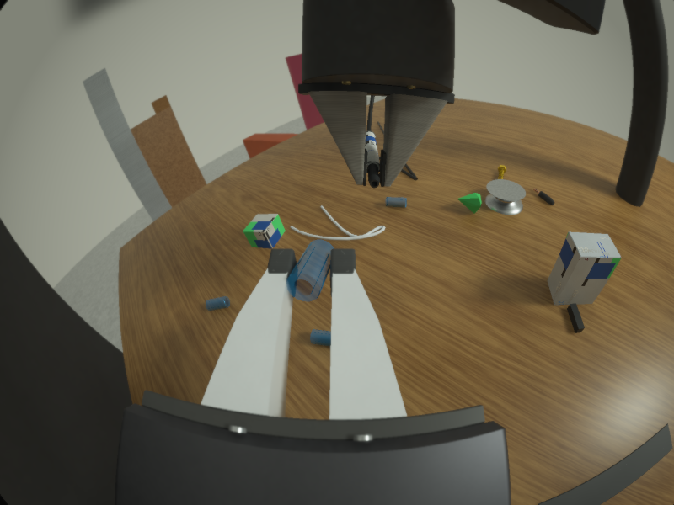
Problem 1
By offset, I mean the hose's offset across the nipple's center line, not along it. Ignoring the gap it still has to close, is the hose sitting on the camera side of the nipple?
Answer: No

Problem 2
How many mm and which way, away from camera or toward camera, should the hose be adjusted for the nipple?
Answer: 8.7 mm toward the camera.

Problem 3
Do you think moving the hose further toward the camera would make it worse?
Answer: No

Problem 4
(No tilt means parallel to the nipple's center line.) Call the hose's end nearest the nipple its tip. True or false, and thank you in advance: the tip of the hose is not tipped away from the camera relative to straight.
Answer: False

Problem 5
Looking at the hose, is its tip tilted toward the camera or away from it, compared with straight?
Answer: away

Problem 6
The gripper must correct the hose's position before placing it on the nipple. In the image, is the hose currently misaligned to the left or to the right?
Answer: To the left

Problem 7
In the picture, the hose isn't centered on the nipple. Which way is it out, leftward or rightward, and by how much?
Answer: Leftward, 24.4 mm

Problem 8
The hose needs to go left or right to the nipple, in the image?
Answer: Right

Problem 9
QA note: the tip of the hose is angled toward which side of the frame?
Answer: Right

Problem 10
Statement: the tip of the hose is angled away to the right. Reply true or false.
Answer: true

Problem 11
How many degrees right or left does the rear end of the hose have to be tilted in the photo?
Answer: 8° right.
